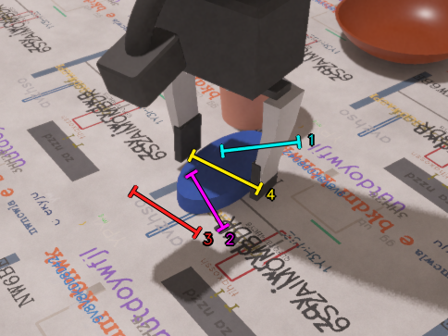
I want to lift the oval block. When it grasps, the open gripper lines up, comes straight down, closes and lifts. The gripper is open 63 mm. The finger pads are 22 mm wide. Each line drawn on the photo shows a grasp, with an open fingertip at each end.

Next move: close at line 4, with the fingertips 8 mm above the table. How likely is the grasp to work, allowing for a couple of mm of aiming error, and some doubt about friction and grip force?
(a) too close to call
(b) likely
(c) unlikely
b
